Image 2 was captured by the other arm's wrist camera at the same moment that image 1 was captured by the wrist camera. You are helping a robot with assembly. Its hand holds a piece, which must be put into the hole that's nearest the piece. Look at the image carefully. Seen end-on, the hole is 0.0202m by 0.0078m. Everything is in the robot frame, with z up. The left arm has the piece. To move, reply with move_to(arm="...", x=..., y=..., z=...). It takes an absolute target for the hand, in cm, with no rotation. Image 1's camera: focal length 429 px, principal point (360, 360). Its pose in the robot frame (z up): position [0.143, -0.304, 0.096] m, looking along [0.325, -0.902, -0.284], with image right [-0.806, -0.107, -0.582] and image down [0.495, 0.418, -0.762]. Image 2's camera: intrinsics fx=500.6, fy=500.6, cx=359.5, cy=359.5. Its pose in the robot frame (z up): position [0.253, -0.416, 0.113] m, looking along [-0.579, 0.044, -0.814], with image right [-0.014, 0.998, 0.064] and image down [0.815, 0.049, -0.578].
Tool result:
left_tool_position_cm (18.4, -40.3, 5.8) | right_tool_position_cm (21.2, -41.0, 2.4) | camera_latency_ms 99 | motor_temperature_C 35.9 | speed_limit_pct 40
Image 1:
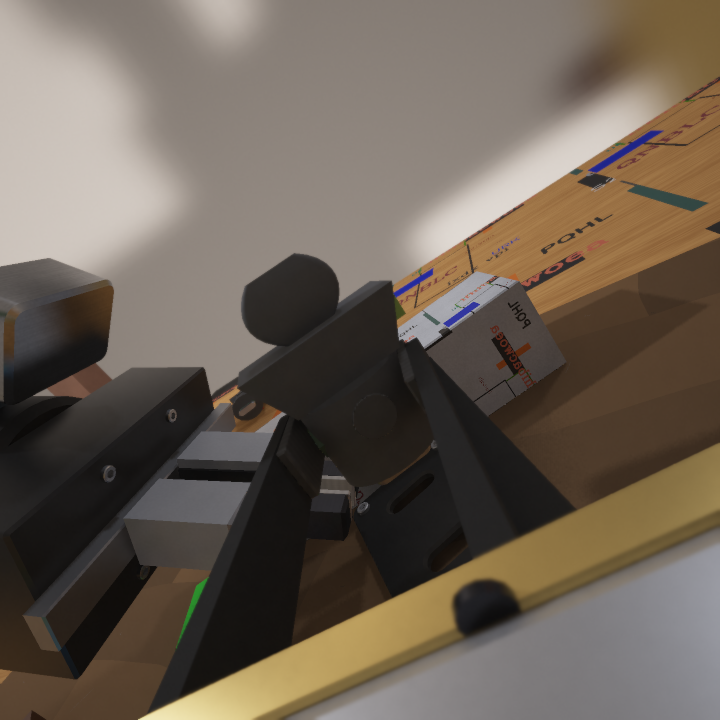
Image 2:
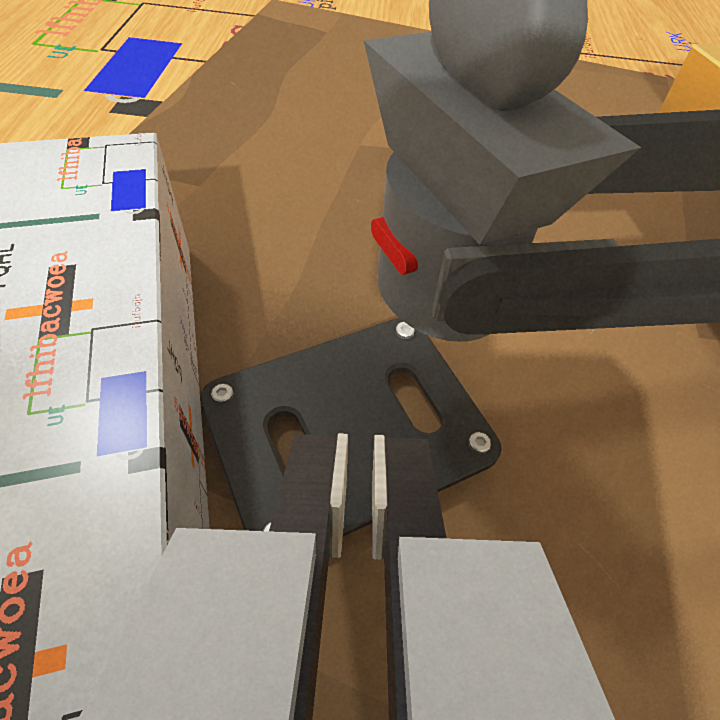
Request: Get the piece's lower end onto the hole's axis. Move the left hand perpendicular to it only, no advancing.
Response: move_to(arm="left", x=18.7, y=-40.3, z=5.8)
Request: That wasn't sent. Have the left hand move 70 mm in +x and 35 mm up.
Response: move_to(arm="left", x=25.4, y=-40.3, z=9.3)
